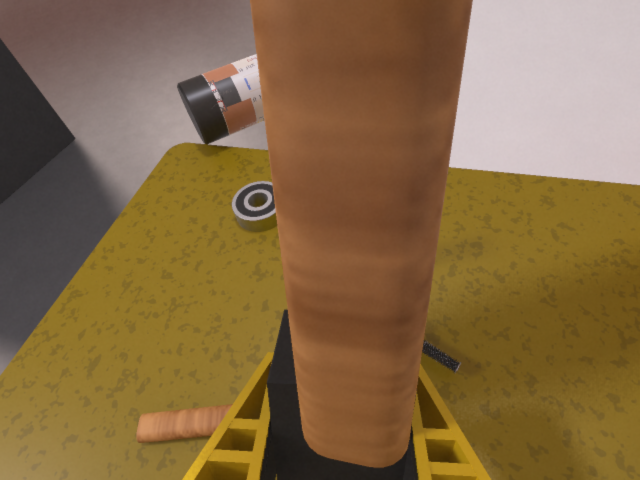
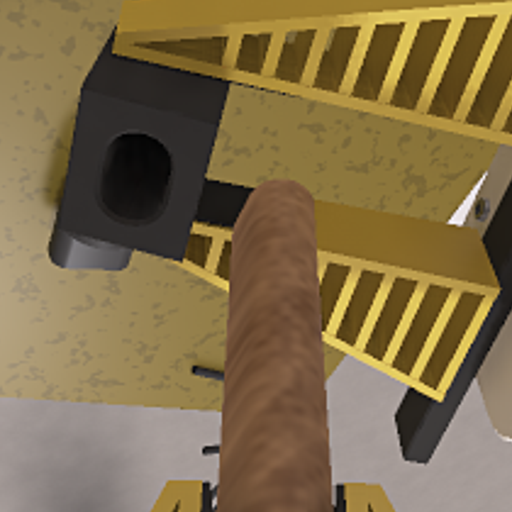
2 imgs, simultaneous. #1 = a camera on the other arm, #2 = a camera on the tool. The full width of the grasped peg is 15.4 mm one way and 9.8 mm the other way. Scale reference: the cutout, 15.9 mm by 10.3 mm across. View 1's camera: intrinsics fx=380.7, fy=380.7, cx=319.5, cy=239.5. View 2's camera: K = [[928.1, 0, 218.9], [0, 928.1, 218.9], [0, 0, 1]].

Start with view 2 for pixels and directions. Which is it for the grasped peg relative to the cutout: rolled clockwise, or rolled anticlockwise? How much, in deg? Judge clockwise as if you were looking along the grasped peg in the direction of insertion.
Clockwise, 10°
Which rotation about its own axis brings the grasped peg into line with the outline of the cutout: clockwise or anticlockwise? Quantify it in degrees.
Anticlockwise, 10°
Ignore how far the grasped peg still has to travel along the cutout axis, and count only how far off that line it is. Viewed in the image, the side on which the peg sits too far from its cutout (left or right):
Right
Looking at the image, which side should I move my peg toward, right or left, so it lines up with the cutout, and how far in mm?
Left, 21.8 mm
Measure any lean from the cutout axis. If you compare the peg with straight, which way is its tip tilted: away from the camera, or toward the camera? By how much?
Toward the camera, 2 degrees
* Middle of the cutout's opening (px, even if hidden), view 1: (341, 342)
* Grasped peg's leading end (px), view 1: (354, 428)
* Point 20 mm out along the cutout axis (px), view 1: (343, 256)
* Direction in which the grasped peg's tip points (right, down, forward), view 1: [0.05, 0.84, 0.54]
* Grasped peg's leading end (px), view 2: (272, 220)
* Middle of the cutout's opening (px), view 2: (134, 180)
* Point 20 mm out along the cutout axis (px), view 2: (104, 254)
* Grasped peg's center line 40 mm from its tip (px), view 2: (273, 425)
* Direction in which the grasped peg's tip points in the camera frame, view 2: [0.05, -0.59, 0.81]
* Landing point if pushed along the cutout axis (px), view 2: (274, 205)
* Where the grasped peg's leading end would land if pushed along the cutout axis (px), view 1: (353, 446)
